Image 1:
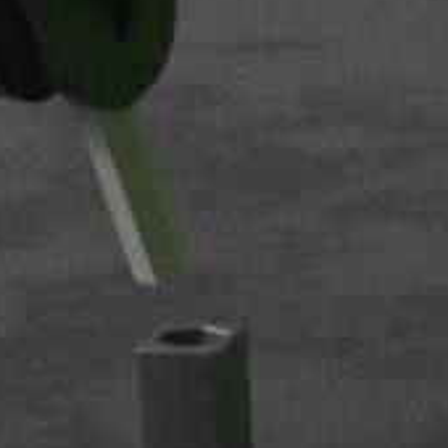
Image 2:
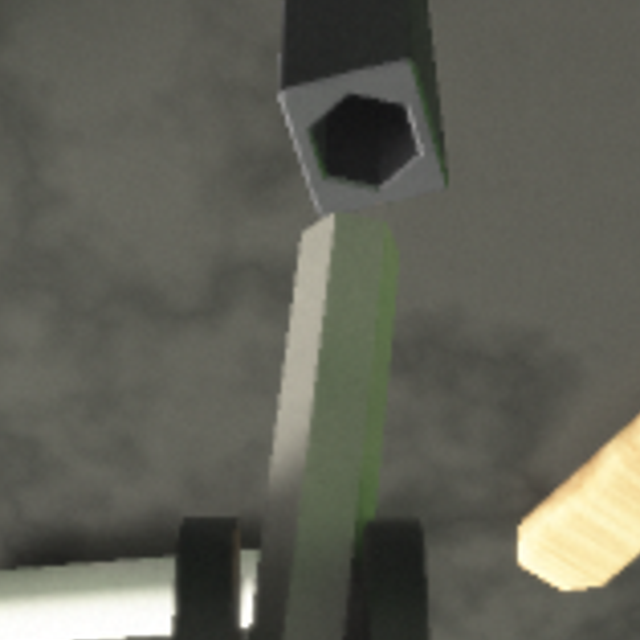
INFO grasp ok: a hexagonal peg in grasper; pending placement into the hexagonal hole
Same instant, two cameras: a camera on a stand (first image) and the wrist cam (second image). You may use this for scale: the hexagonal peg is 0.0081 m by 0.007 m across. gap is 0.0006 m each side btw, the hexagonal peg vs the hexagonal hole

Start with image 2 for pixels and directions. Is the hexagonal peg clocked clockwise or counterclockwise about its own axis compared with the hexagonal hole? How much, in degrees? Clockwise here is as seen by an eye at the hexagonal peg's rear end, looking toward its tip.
Counterclockwise, 2 degrees
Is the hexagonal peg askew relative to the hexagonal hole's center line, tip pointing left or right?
Right
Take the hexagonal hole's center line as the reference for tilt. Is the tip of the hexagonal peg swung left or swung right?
It's swung right.
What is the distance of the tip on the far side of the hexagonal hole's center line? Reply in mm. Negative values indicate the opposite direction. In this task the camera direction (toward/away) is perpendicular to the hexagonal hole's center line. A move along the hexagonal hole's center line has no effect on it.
3.5
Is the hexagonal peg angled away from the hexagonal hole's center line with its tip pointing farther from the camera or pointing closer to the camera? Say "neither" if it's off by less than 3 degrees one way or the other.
Closer
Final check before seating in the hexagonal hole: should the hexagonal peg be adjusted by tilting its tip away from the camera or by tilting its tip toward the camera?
It should be adjusted by tilting its tip 18° away from the camera.
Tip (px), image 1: (164, 269)
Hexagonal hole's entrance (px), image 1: (191, 336)
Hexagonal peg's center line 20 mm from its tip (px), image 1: (117, 136)
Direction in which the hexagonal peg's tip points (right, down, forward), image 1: [0.25, 0.88, 0.41]
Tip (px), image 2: (351, 243)
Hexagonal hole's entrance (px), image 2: (365, 142)
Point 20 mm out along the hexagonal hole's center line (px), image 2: (371, 278)
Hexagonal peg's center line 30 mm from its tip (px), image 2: (313, 576)
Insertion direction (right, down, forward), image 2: [0.02, -0.67, 0.74]
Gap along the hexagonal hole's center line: 9.8 mm
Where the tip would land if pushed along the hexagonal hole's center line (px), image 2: (349, 179)
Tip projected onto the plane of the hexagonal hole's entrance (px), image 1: (168, 342)
